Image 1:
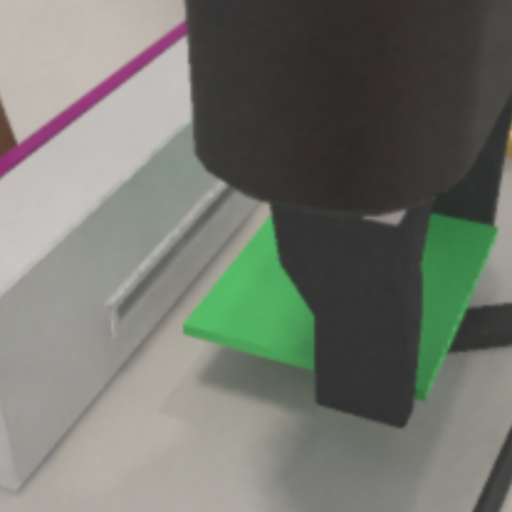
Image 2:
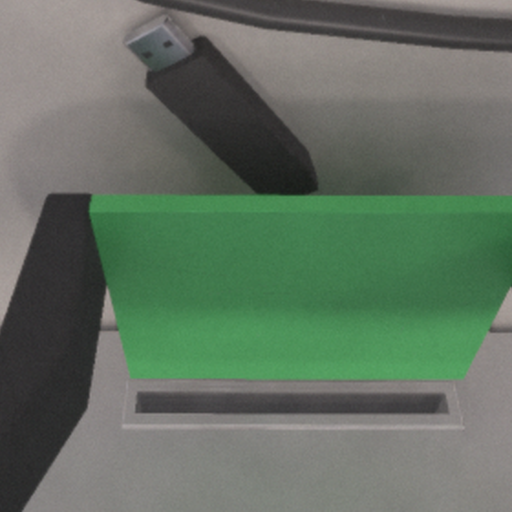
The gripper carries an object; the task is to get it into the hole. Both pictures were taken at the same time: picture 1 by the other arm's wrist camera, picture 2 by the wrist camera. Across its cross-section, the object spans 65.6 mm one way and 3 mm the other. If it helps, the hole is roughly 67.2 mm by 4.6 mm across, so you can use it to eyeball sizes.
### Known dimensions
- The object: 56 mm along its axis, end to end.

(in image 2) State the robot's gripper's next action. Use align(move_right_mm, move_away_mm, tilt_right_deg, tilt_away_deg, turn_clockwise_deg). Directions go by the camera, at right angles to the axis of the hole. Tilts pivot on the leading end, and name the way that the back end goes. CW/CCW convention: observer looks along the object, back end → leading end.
align(-0.2, 0.4, 0, 0, 0)
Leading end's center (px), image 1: (243, 252)
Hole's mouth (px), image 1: (185, 240)
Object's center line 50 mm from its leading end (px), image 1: (441, 299)
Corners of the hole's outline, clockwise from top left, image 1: (240, 171), (241, 185), (119, 323), (117, 307)
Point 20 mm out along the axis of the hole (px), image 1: (257, 257)
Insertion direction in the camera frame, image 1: [-0.91, -0.22, 0.35]
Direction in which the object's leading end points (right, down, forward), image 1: [-0.91, -0.22, 0.35]
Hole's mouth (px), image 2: (291, 402)
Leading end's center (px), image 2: (296, 371)
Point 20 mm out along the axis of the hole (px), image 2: (296, 361)
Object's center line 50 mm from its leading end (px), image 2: (314, 226)
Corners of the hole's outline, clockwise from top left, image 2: (137, 391), (445, 392), (449, 414), (134, 413)
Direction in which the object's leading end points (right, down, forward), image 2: [0.00, 0.73, 0.68]
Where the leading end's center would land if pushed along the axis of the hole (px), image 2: (292, 405)
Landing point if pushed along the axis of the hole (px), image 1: (185, 238)
